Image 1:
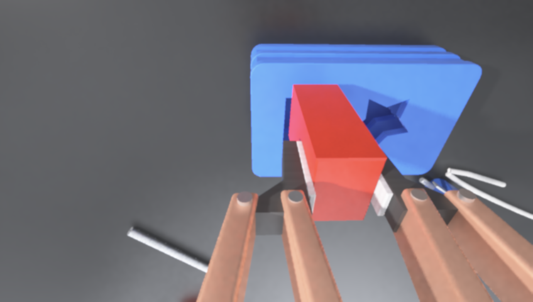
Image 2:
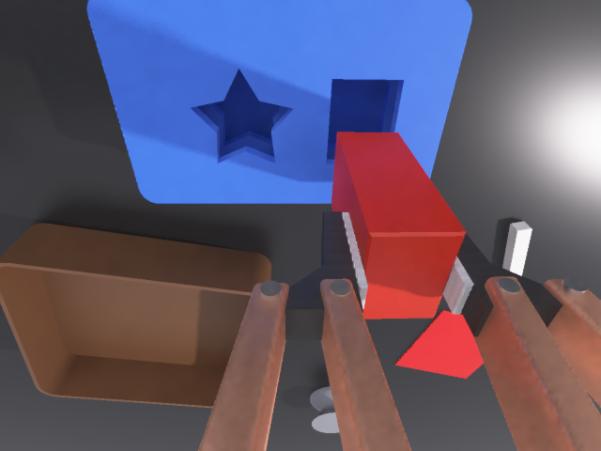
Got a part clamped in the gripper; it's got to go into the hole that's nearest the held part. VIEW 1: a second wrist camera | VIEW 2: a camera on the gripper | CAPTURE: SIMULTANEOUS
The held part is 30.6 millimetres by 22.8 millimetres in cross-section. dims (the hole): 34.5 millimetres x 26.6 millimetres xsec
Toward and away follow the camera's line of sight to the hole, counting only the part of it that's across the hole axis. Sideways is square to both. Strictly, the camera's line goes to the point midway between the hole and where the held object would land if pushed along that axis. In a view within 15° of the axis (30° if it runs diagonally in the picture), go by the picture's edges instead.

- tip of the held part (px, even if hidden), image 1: (311,110)
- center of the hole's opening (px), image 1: (305,124)
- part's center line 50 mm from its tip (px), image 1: (334,171)
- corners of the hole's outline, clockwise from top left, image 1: (285,97), (332,97), (323,146), (282,147)
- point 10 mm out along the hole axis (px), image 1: (308,133)
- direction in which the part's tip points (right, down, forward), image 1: [-0.04, -0.59, 0.80]
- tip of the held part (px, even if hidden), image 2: (362,168)
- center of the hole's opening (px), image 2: (362,125)
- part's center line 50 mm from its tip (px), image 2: (393,251)
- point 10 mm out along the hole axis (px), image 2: (367,135)
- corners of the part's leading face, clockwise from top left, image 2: (338,133), (395,133), (383,199), (332,200)
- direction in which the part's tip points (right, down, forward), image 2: [-0.04, -0.59, 0.80]
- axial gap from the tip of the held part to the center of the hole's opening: 9.5 mm
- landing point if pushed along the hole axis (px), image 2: (358,158)
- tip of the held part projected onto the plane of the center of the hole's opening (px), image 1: (308,102)
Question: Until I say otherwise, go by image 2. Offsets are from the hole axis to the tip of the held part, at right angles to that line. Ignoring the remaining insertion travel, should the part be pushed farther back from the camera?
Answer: No.
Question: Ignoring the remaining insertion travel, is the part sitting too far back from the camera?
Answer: Yes.
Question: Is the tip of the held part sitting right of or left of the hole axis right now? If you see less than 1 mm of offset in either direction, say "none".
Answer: left
